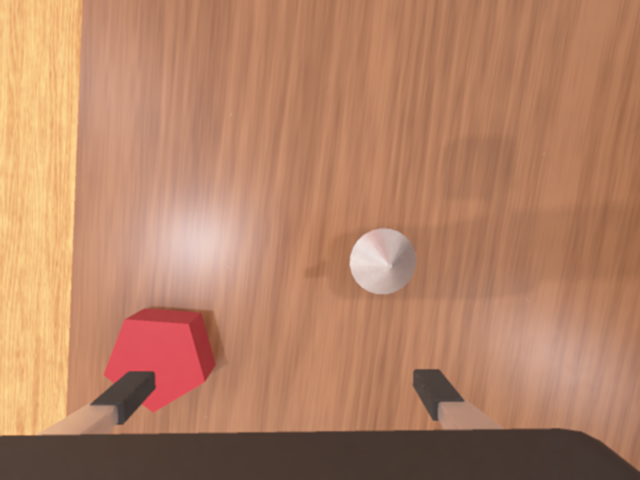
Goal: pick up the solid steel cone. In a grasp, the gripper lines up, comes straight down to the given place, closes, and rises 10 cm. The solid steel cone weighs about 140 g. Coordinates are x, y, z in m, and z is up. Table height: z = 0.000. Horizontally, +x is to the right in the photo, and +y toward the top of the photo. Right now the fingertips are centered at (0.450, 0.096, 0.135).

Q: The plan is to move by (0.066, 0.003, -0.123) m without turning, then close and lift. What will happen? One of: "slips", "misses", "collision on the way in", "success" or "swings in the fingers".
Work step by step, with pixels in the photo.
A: Open fingertips: (322, 287) and (440, 287)
Their height above the table: 0.012 m
Way in: clear.
Between the pads: nothing. They close 0.003 m short of it.
Answer: misses

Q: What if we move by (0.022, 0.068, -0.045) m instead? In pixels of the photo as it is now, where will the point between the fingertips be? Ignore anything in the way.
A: (336, 201)
